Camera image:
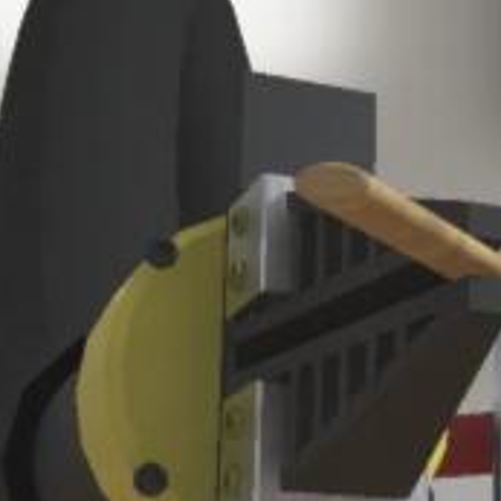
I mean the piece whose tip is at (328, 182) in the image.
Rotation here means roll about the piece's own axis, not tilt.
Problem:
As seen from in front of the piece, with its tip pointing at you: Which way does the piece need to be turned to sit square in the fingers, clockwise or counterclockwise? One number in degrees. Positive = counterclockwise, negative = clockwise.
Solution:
13.2

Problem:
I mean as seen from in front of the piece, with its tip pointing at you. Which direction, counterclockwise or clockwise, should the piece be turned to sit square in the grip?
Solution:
counterclockwise

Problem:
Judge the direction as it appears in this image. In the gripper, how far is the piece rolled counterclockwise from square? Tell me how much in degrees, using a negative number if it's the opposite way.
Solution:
-13.2
